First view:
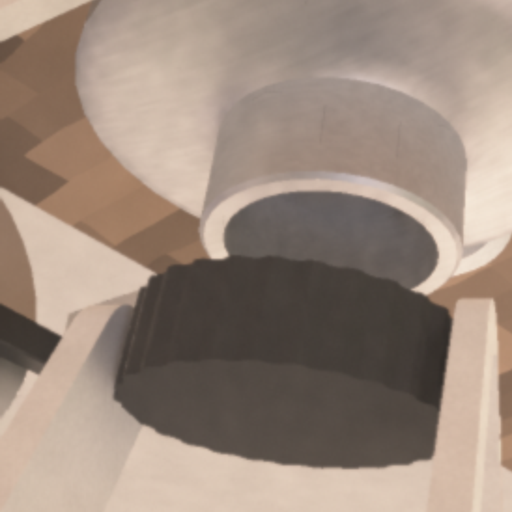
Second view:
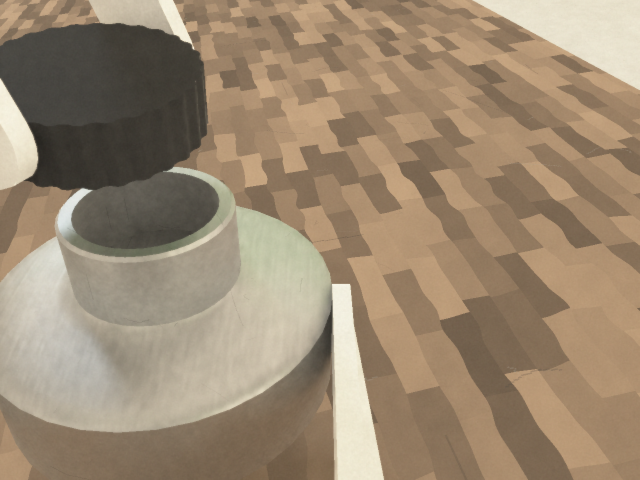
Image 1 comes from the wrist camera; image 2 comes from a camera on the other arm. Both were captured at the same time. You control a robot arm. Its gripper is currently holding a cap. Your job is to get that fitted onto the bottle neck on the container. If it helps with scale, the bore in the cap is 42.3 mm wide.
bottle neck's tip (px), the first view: (332,250)
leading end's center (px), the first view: (307,327)
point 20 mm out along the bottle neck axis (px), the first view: (318,364)
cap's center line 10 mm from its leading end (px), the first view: (294,393)
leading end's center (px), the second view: (101,127)
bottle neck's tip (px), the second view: (146,206)
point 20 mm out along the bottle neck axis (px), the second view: (131,126)
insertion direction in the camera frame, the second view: [0.00, 0.82, 0.58]
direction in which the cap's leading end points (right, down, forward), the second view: [-0.05, 0.75, 0.66]
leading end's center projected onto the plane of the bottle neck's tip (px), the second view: (117,198)
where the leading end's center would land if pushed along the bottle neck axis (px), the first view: (321,221)
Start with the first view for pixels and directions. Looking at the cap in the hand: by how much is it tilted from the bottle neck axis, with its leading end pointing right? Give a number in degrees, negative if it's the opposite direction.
2.7
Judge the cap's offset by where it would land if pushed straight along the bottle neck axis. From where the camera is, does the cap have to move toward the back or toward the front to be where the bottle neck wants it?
back
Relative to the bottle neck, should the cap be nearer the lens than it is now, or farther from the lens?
Farther
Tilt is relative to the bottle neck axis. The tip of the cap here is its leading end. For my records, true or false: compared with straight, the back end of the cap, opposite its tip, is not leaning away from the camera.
False
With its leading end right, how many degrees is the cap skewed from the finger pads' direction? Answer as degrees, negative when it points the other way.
4.1
